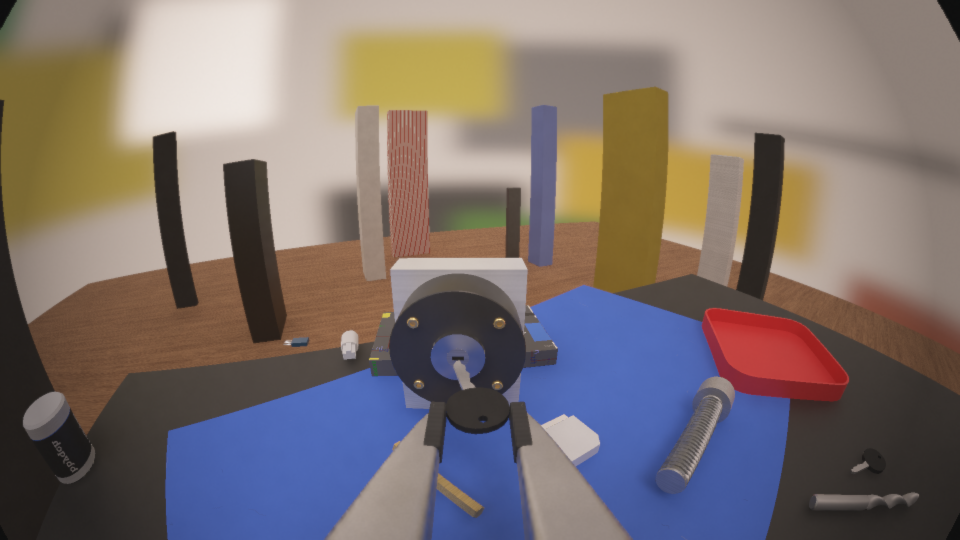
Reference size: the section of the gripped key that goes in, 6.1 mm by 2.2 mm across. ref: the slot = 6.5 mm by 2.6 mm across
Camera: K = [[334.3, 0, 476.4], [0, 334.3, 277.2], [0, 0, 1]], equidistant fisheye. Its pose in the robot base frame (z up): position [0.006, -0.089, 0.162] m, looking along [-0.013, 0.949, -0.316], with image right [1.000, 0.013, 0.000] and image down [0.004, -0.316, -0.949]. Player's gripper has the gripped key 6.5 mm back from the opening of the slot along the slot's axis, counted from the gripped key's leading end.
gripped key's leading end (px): (458, 362)
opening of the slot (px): (457, 358)
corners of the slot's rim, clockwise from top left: (451, 356), (463, 356), (463, 360), (451, 360)
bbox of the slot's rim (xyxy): [451, 356, 463, 360]
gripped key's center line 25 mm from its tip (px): (470, 391)
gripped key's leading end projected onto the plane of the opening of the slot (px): (458, 356)
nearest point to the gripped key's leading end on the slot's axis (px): (457, 364)
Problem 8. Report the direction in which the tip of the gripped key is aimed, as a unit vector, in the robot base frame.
[-0.28, 0.96, 0.01]
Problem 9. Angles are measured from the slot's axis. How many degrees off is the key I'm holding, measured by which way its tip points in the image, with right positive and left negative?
-15°
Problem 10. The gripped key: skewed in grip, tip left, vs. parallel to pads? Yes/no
yes
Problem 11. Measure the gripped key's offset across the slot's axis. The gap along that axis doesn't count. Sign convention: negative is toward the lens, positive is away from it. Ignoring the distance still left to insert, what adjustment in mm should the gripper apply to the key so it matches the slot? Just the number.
1.5
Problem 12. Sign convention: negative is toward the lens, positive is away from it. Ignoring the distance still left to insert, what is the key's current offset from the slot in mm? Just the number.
-1.5
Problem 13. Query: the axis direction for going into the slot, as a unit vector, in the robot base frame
[-0.01, 1.00, 0.00]
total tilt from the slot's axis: 15°
